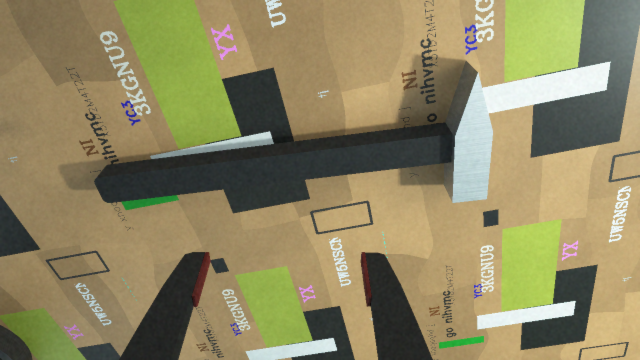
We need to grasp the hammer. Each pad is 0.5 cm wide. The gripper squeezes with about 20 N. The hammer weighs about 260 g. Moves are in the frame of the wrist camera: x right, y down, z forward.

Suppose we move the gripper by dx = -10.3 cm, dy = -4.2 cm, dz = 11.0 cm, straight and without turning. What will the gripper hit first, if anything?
The hammer

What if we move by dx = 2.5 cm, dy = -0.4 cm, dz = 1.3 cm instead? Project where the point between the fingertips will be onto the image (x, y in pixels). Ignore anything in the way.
[346, 241]

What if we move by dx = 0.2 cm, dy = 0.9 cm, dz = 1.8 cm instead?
[292, 268]

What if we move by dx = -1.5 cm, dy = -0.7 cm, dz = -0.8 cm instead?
[244, 241]

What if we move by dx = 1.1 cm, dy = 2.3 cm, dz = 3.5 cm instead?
[314, 290]
